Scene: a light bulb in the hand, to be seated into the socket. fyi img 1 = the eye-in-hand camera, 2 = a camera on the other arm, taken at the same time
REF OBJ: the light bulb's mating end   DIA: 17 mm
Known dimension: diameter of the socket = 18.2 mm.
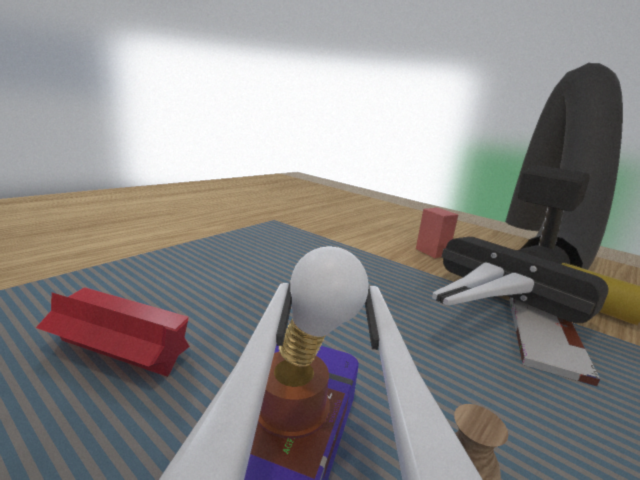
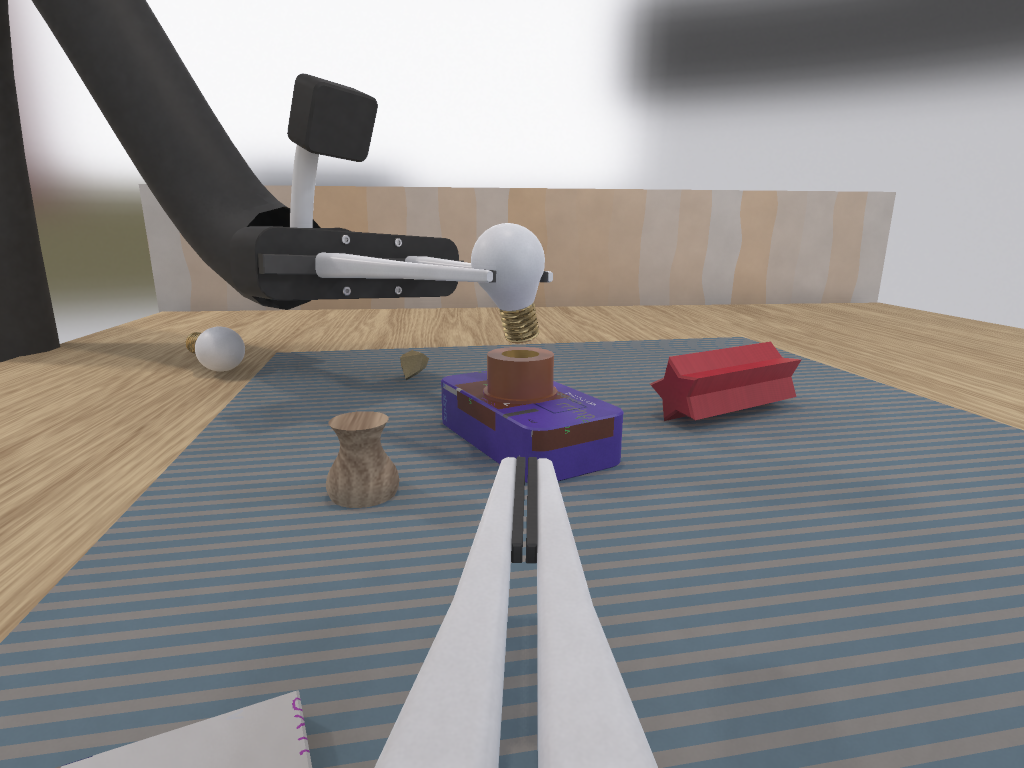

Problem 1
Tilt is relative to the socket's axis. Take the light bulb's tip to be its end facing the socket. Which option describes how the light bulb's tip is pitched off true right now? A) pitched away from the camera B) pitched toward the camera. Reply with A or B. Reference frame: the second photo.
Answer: A
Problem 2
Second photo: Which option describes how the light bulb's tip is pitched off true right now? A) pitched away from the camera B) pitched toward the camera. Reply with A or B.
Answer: A
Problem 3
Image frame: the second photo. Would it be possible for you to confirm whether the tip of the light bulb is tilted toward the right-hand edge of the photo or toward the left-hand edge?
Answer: It is tilted toward the right-hand edge.
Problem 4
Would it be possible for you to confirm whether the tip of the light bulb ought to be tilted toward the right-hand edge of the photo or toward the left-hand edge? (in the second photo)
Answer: It ought to be tilted toward the left-hand edge.
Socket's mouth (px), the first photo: (294, 372)
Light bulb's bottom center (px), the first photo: (295, 353)
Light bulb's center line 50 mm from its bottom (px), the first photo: (342, 258)
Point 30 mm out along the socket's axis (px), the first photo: (298, 315)
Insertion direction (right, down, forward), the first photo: [-0.08, 0.93, 0.35]
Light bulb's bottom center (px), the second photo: (522, 335)
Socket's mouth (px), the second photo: (520, 353)
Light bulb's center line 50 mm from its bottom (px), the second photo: (502, 232)
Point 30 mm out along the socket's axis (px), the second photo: (521, 290)
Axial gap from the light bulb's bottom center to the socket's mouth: 9.1 mm
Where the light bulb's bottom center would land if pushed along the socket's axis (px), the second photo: (522, 354)
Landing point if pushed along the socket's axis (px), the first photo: (294, 370)
